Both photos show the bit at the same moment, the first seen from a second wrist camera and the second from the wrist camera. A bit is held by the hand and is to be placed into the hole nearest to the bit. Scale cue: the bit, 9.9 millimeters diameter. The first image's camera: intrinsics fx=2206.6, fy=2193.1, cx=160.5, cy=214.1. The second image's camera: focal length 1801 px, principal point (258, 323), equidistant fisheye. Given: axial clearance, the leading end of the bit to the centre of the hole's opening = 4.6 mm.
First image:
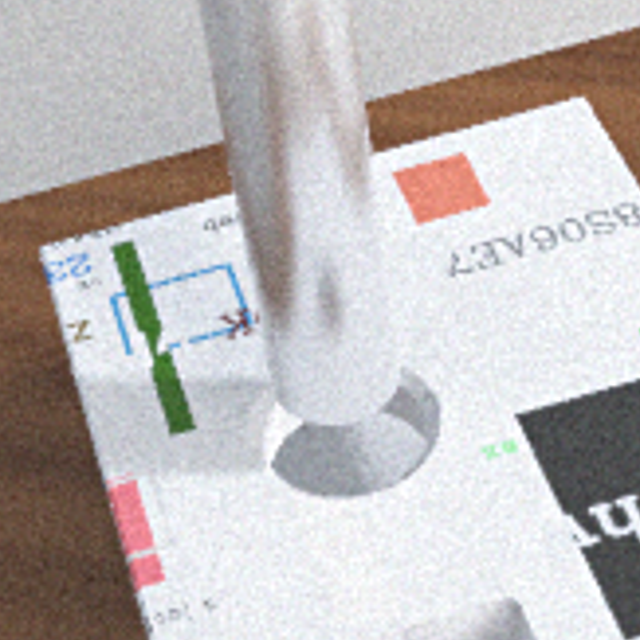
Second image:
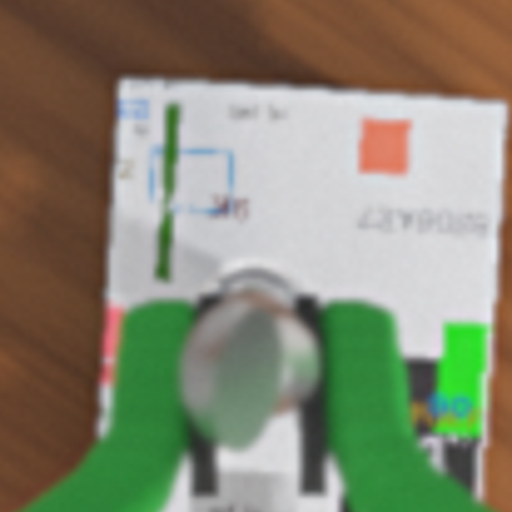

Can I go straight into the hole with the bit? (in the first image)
Yes. It's lined up and straight, so push it straight in.
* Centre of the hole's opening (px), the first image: (343, 424)
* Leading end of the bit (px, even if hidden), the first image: (336, 385)
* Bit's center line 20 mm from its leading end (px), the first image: (306, 195)
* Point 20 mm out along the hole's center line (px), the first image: (313, 241)
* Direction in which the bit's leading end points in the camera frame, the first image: [0.16, 0.73, 0.67]
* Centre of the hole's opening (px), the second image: (253, 316)
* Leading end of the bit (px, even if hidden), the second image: (253, 317)
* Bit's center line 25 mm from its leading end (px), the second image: (252, 326)
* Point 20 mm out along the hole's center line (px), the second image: (252, 322)
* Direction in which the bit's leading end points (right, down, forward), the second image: [0.00, -0.04, 1.00]
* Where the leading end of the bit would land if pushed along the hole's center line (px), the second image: (253, 316)
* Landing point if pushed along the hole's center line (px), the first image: (343, 424)
